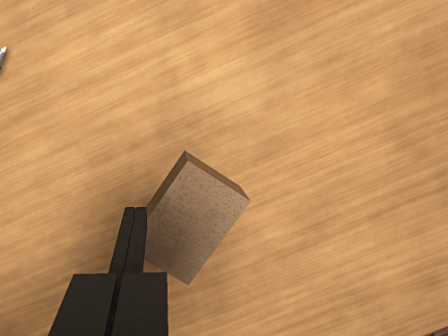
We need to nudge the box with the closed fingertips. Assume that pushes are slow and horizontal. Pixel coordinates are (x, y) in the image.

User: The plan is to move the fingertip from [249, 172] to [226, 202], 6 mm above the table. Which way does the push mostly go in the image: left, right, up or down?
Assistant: down

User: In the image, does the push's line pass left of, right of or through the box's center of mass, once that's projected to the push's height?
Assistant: Right of it

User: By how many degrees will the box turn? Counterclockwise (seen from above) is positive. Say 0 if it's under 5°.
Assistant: -17
